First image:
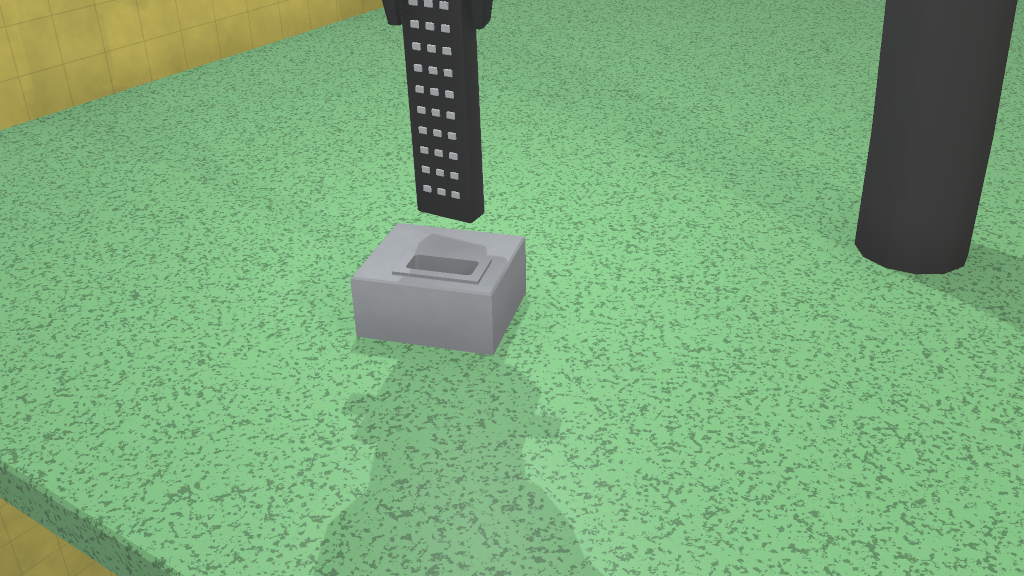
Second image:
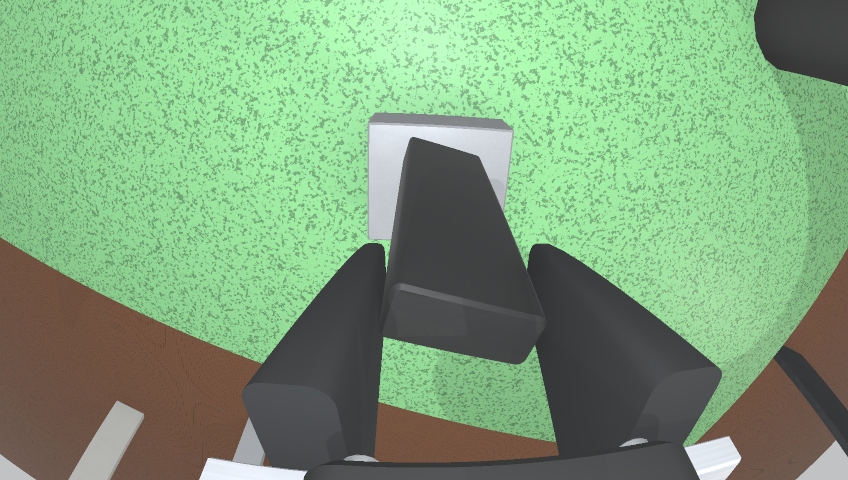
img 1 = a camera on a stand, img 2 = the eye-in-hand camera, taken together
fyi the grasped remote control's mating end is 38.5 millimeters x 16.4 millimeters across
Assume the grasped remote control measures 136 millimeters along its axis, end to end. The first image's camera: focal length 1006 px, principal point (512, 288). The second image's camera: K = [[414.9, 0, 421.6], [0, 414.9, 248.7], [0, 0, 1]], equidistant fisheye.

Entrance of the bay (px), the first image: (442, 264)
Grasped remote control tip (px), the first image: (451, 212)
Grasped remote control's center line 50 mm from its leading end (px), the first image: (445, 133)
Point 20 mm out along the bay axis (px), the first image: (440, 233)
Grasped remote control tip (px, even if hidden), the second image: (441, 160)
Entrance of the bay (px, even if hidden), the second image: (446, 211)
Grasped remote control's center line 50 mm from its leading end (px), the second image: (446, 194)
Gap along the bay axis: 16 mm
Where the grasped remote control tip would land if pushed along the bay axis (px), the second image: (440, 152)
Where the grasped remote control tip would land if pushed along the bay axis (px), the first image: (452, 236)
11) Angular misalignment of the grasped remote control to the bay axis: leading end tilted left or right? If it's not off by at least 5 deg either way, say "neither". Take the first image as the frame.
neither
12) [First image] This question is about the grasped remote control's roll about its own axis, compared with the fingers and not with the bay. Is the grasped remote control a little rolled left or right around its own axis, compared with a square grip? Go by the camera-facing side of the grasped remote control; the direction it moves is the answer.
Left
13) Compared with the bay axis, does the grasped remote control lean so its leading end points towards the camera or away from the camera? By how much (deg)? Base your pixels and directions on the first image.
Away, 2 deg
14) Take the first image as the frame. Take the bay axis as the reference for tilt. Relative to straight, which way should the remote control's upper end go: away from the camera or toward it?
Its upper end should go away from the camera.
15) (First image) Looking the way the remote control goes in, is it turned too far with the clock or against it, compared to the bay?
With it
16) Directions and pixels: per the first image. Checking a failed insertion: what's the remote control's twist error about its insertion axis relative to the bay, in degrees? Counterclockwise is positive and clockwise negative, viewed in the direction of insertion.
-14°
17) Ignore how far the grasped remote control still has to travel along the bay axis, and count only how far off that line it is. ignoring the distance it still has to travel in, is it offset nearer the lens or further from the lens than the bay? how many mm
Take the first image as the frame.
further from the lens, 35 mm
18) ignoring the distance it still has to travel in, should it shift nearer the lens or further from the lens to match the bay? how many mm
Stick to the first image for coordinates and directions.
nearer the lens, 35 mm
